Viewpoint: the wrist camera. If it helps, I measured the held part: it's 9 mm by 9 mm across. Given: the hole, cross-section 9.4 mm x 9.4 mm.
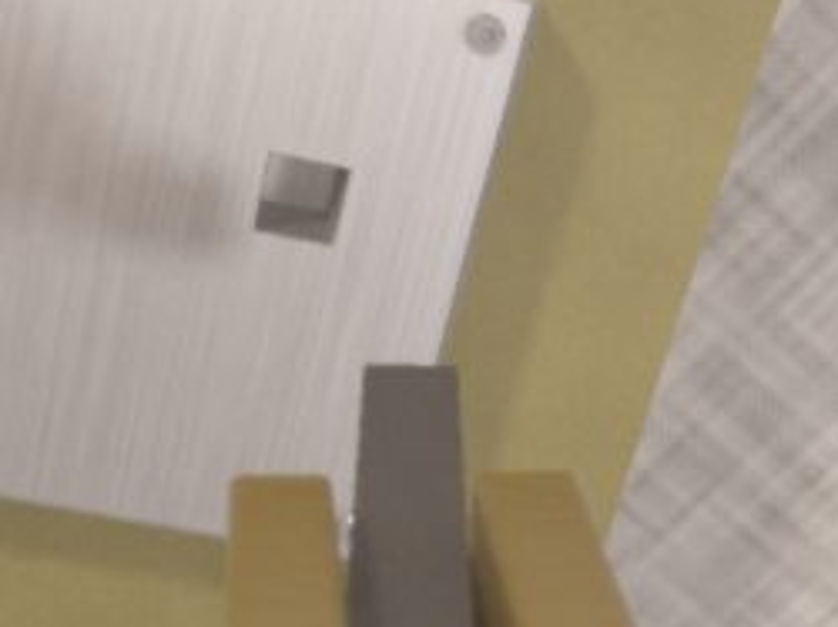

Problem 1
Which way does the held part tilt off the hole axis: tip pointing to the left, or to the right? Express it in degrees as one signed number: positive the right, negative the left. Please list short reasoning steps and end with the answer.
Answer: Tip at (409, 408)
30 mm back along its center line: (408, 542)
If it were straight, that would be at (441, 549)
The difference has a component of 31.8 px to the left
At about 12.19 px/mm, that's 31.8 / 12.19 = 2.6 mm
Its rear end leans asin(2.6 / 30) = 5° that way, so its tip points to the right
Final answer: 5
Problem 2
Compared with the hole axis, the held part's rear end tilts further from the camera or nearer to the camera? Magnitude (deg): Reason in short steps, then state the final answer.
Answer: Tip at (409, 408)
30 mm back along its center line: (408, 542)
If it were straight, that would be at (441, 549)
The difference has a component of 12.0 px nearer to the camera
At about 10.8 px/mm, that's 12.0 / 10.8 = 1.1 mm
Its rear end leans asin(1.1 / 30) = 2° that way, so its tip points further from the camera
Final answer: 2 degrees nearer
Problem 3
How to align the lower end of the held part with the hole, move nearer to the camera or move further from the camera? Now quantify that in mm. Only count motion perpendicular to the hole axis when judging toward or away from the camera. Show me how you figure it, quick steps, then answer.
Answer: Tip at (409, 408), hole at (301, 200)
Gap along the axis ≈ 41.7 mm
Pushed straight in, it lands at (378, 271)
Its miss has a component of 83.6 px further from the camera
Scale that way ≈ 8.19 px/mm
Offset = 83.6 / 8.19 = 10.2 mm
Final answer: 10.2 mm nearer
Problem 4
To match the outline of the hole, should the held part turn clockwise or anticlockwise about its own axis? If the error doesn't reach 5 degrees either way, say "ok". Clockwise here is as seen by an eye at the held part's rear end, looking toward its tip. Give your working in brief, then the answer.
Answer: Across its tip, its midline runs from (363, 407) to (456, 409)
Matched to the hole, that would run from (364, 397) to (454, 418)
So it's rolled about 13° anticlockwise
Final answer: Clockwise
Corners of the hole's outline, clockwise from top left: (270, 153), (350, 170), (331, 246), (253, 230)
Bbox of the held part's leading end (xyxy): [362, 363, 457, 452]
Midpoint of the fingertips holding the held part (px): (398, 567)
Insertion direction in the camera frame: [-0.02, -0.40, 0.91]
